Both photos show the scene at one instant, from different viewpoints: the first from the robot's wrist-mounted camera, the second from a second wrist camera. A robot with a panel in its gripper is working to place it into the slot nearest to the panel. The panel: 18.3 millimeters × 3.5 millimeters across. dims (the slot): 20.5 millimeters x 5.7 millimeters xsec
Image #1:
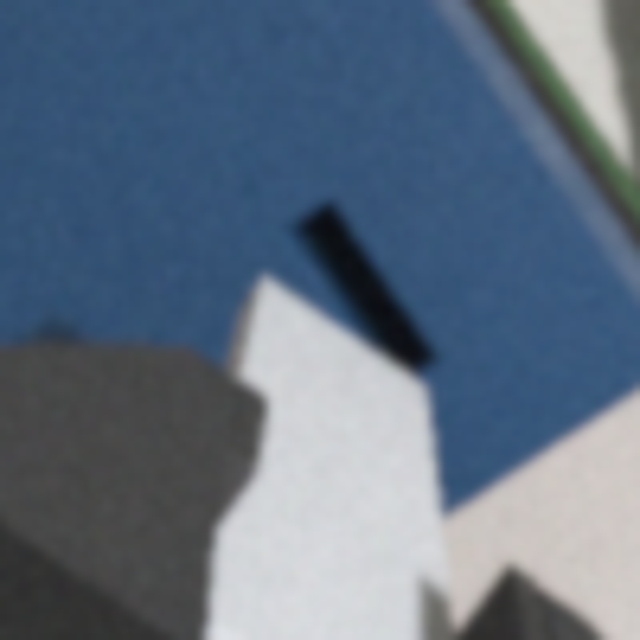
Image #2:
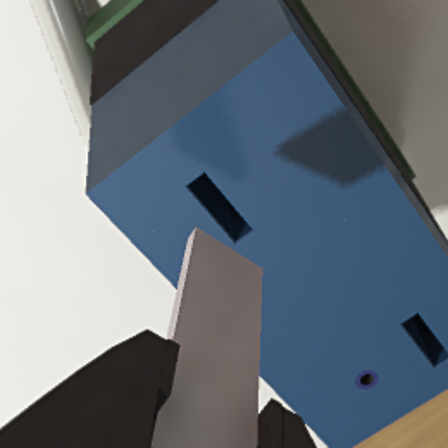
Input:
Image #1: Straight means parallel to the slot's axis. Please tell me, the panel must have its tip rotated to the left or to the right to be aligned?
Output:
To the right.
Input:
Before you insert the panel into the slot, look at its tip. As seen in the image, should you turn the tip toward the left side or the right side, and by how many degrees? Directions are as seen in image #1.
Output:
The right side, 7 degrees
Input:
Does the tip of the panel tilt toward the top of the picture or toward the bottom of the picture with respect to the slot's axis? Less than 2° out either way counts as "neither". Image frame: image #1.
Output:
up
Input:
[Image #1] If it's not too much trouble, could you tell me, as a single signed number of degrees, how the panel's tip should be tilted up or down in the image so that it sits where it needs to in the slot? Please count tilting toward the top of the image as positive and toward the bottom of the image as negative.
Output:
-6°
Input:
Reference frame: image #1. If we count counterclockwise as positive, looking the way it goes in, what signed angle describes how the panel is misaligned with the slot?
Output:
20°
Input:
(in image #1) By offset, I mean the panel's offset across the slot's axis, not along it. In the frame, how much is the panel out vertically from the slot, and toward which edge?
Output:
2.2 mm, toward the bottom edge
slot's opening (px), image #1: (360, 294)
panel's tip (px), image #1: (333, 346)
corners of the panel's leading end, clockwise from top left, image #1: (263, 275), (424, 386), (402, 417), (242, 306)
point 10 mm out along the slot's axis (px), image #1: (347, 303)
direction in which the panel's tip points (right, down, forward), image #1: [0.02, -0.13, 0.99]
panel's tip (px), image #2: (225, 253)
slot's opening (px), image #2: (220, 208)
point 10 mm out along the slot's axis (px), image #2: (224, 226)
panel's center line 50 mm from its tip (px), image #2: (213, 356)
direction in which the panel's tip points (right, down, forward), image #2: [0.00, -0.54, 0.84]
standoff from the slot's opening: 28.0 mm
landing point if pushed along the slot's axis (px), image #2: (216, 201)
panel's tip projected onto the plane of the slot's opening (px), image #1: (370, 315)
